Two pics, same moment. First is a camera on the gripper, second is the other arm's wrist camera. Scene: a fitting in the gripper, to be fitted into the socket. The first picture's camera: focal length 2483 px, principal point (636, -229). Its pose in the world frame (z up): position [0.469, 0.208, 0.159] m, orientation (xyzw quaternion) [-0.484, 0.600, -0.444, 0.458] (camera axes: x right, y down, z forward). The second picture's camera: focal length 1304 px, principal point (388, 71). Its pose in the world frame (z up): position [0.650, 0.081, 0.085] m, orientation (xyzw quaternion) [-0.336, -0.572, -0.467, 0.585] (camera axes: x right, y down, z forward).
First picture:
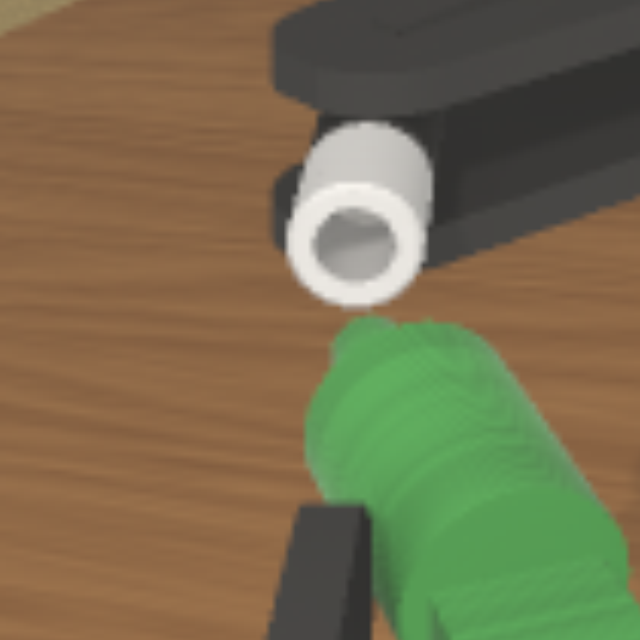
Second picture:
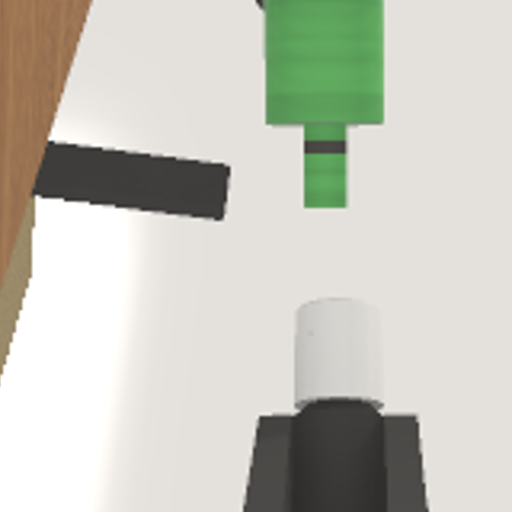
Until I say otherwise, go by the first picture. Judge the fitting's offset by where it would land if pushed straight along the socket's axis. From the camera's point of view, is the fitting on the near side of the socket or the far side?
The far side.

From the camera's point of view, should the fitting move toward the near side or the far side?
Toward the near side.

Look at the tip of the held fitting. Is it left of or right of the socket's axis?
right

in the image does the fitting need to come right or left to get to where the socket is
left
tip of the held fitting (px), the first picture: (366, 347)
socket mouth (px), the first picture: (354, 247)
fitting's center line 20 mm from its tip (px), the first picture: (470, 521)
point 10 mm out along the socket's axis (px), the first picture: (339, 321)
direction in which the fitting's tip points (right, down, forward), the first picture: [-0.38, -0.27, 0.88]
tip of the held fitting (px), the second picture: (325, 208)
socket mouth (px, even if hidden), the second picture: (339, 309)
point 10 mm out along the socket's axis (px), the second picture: (340, 218)
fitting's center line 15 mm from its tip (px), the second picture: (324, 67)
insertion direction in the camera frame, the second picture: [0.01, 0.90, -0.44]
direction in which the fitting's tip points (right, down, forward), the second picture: [0.01, 1.00, -0.08]
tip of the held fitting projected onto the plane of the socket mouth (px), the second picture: (324, 304)
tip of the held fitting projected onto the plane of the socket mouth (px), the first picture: (380, 269)

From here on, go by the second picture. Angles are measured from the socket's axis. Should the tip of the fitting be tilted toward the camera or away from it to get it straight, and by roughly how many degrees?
Toward the camera, 21.5°

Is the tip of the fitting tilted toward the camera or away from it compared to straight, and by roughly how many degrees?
Away from the camera, 21.5°

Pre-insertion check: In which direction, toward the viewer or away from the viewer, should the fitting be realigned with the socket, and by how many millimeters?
Away from the viewer, 2 mm

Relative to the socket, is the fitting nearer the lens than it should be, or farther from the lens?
Nearer
